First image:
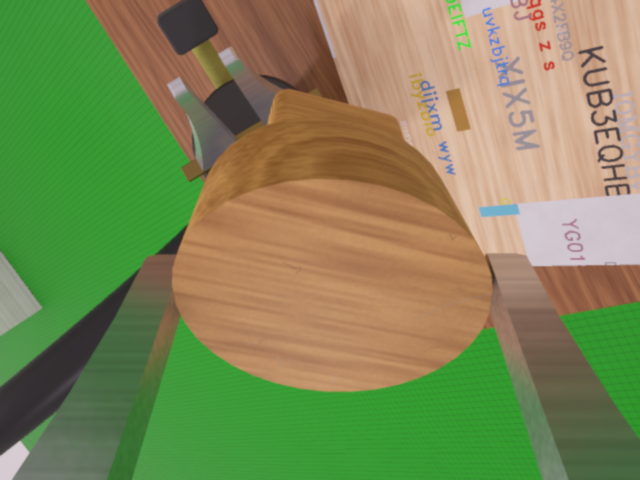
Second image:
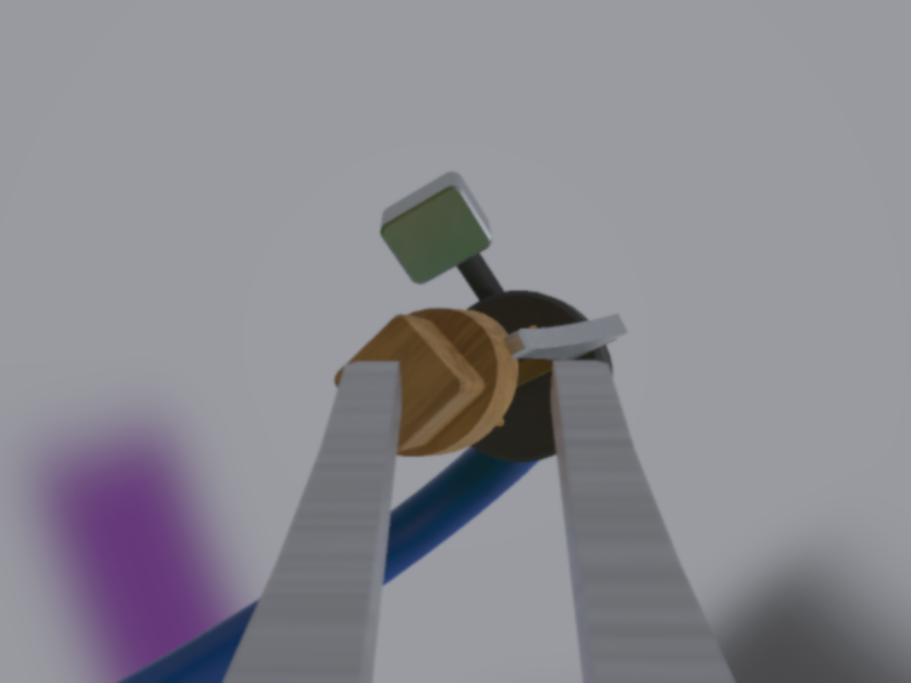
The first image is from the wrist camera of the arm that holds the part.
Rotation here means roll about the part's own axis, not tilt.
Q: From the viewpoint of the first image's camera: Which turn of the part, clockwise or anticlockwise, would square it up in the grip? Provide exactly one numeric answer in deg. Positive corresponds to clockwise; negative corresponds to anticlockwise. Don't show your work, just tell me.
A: -16.9
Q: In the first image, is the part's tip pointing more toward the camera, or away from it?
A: away
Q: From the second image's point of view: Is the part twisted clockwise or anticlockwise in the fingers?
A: anticlockwise
